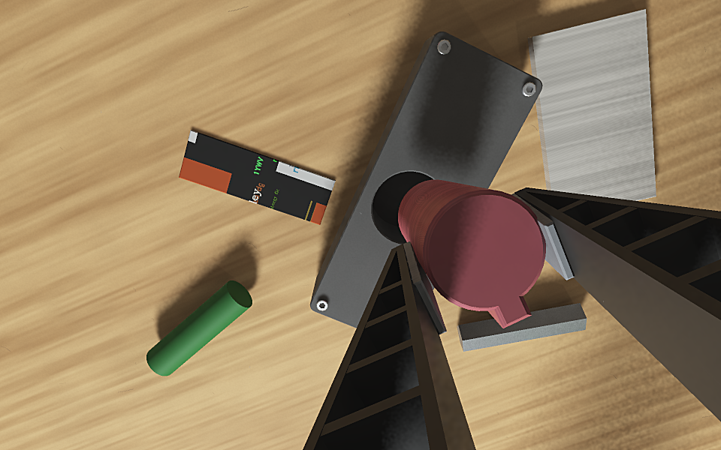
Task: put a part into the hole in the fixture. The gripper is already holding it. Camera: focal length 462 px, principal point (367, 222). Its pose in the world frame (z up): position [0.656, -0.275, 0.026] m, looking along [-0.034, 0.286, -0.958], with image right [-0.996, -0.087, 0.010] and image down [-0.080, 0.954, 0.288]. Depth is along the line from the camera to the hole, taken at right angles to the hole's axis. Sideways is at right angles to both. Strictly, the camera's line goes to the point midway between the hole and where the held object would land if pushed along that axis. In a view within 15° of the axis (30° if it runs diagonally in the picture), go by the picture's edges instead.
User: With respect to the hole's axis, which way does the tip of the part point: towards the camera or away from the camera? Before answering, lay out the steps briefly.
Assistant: Tip at (434, 216)
50 mm back along its center line: (460, 234)
If it were straight, that would be at (458, 260)
The difference has a component of 22.7 px towards the camera
At about 3.02 px/mm, that's 22.7 / 3.02 = 7.5 mm
Its tail end leans asin(7.5 / 50) = 9° that way, so its tip points away from the camera
Answer: Away
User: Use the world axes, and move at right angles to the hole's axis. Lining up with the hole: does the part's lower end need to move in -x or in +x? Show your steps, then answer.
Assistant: Move right ≈ -8.3 mm, along [-0.86, -0.51, 0.00]
Move away from the camera ≈ -2.6 mm, along [-0.51, 0.86, 0.00]
x: -8.3 × -0.86 + -2.6 × -0.51 = 8.5 mm
Answer: +x
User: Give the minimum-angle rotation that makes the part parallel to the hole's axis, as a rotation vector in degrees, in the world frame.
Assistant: [-10, -1, 0]
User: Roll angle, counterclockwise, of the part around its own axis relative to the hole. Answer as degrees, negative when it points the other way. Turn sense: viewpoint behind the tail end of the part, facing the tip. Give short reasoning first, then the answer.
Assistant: Across its tip, its midline runs from (404, 230) to (464, 201)
Matched to the hole, that would run from (420, 246) to (448, 185)
So it's rolled about 39° clockwise
Answer: -39
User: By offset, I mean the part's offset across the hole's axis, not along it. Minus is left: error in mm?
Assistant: 8.3 mm
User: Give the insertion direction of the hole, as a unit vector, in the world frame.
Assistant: [0.00, 0.00, -1.00]
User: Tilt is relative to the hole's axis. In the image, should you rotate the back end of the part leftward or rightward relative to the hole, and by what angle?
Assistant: Leftward, 4°
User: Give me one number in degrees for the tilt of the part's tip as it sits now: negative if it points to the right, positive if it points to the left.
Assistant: +4°
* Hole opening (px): (409, 208)
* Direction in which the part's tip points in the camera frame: [-0.01, -0.12, 0.99]
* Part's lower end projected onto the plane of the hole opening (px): (428, 205)
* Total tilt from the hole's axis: 10°
